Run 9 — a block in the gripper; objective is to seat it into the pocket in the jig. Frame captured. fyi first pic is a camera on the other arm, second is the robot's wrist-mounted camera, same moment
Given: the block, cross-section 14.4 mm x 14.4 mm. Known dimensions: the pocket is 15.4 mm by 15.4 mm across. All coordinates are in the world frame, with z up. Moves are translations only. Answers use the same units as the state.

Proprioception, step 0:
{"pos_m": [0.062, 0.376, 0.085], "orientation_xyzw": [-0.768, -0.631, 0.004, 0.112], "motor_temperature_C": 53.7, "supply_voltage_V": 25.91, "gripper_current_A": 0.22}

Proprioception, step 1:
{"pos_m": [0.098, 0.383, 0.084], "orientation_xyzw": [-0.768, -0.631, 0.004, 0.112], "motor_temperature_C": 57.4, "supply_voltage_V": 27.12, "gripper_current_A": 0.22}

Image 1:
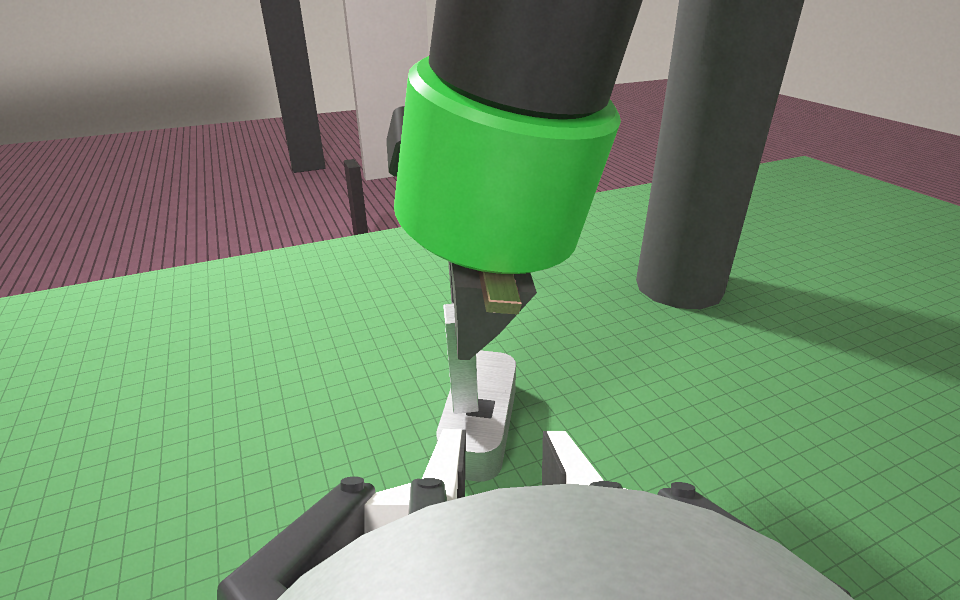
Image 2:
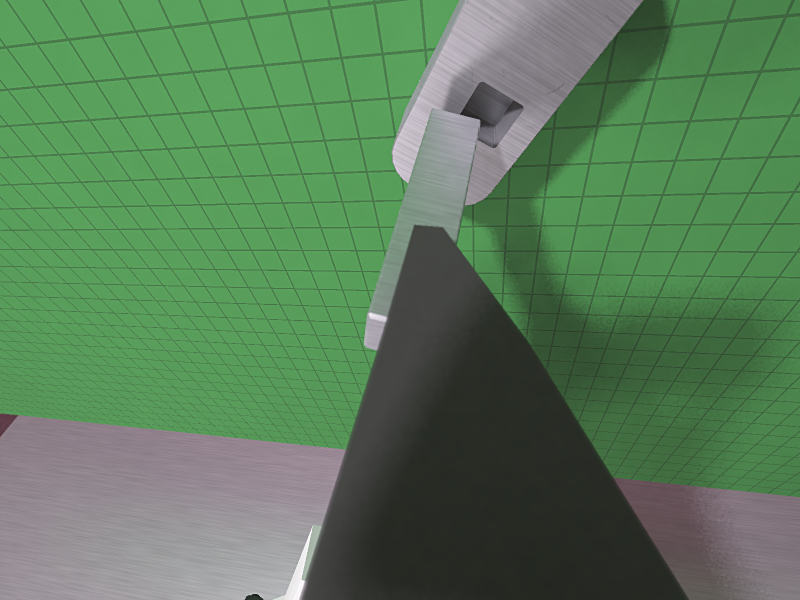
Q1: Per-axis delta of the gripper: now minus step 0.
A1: [0.036, 0.007, -0.001]
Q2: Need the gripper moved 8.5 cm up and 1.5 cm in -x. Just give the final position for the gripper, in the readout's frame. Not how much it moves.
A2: [0.083, 0.383, 0.169]
